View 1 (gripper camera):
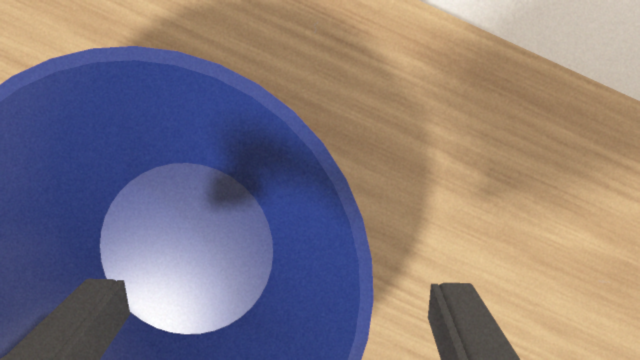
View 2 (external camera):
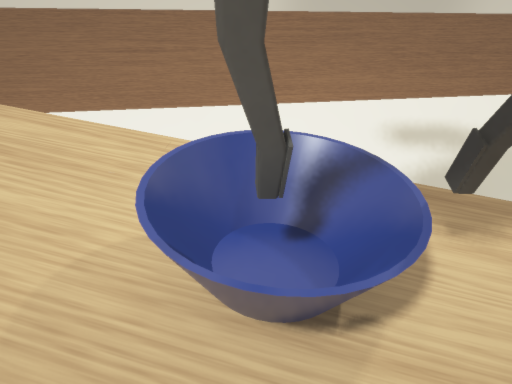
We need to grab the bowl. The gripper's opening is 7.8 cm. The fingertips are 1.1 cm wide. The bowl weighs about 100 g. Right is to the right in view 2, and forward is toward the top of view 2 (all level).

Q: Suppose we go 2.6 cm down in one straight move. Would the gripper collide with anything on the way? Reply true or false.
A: false
